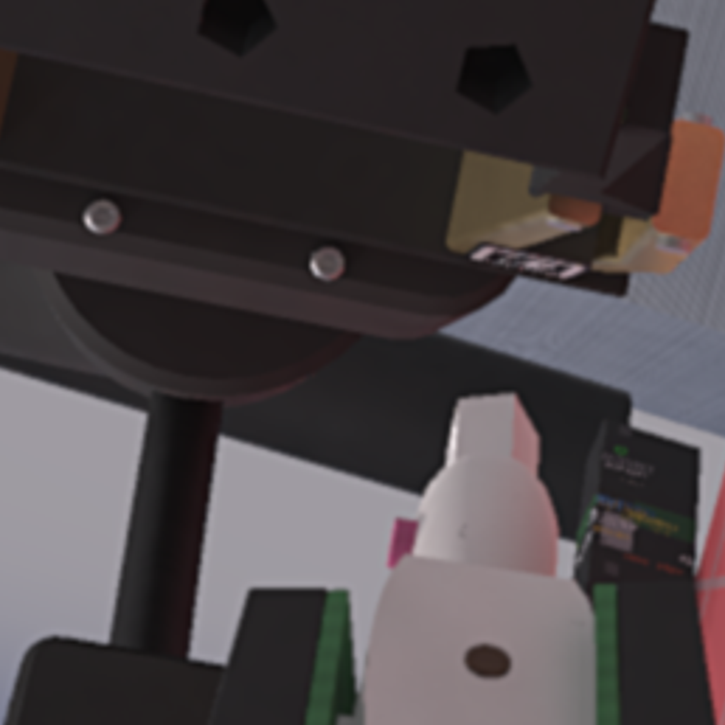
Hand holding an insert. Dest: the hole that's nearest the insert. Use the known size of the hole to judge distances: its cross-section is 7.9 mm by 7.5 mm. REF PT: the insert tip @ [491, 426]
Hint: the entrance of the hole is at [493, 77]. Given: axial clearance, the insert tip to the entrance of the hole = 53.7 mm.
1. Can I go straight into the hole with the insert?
No. Swing the insert's rear end 3° right and 3° towards the camera, pivoting on its tip. Turn it 3° clockwise, as seen from its rear end. Shift the insert 1.7 mm right and 8.6 mm towards the camera. Then guide it straight in.
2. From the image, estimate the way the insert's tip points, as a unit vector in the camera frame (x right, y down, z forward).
[-0.05, -0.48, 0.87]
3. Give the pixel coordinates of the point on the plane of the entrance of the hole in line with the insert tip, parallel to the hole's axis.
[480, 157]
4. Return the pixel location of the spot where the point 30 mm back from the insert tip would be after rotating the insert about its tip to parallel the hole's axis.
[501, 660]
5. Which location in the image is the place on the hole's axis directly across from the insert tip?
[508, 328]
